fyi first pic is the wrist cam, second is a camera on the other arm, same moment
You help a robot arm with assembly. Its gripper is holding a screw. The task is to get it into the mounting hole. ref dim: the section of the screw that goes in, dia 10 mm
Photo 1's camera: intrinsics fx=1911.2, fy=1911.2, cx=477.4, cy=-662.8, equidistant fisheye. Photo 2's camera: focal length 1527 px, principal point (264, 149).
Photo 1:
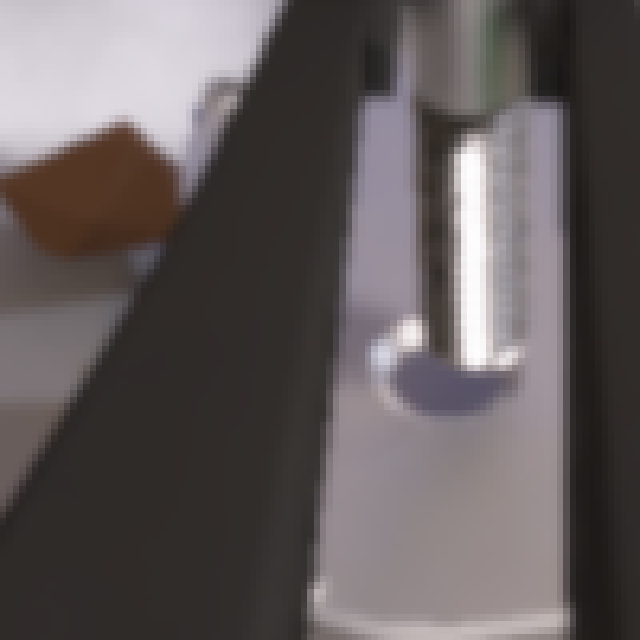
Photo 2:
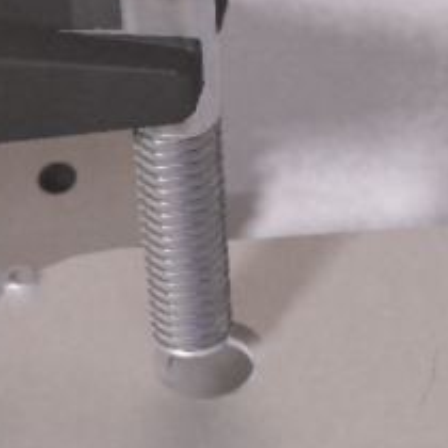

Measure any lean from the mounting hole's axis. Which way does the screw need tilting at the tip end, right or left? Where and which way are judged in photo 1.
Left
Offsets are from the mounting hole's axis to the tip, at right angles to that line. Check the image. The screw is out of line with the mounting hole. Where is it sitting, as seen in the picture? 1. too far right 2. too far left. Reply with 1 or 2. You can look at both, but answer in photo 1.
1
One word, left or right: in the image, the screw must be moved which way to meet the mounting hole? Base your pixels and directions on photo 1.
left
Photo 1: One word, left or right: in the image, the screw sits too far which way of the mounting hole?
right
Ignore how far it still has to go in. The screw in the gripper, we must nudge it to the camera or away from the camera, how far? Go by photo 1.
Away from the camera, 1 mm.
